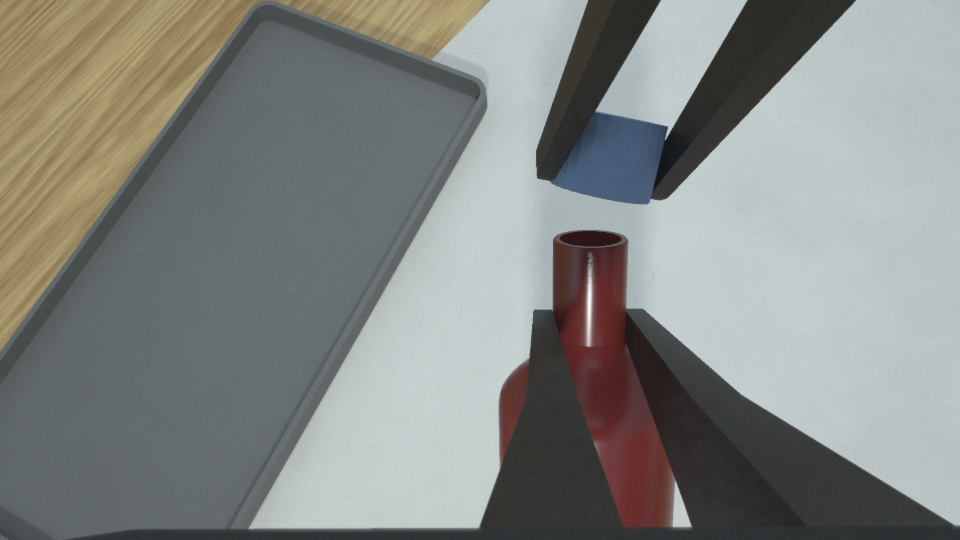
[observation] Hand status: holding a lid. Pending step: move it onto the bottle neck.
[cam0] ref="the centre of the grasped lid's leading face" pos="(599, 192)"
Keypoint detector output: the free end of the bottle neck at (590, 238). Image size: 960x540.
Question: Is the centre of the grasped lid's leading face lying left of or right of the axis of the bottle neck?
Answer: right
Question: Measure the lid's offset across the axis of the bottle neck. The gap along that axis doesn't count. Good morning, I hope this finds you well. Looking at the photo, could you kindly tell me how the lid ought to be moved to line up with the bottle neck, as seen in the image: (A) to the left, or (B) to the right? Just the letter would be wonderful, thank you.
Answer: A
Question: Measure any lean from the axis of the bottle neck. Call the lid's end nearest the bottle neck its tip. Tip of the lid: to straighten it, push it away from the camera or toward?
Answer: Away
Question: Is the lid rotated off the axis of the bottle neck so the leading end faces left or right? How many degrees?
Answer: left, 12°
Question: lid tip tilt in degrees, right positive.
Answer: -12
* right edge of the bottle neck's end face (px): (628, 239)
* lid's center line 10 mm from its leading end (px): (611, 140)
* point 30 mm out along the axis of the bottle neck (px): (593, 81)
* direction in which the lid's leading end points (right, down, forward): [-0.19, 0.95, 0.23]
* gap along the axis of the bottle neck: 9.1 mm
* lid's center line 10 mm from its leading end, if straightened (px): (600, 140)
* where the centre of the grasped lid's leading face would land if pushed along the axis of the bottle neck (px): (598, 237)
